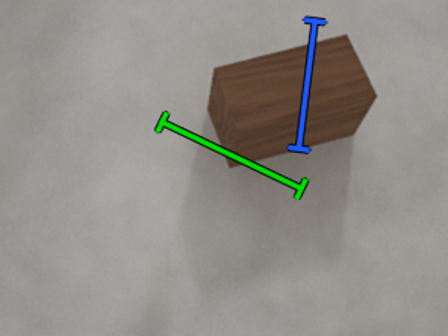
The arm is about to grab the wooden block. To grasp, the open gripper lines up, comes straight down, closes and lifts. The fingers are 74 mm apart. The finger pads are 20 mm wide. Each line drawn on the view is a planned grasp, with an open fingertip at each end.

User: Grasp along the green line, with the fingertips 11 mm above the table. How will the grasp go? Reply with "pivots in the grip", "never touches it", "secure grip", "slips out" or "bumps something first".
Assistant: slips out
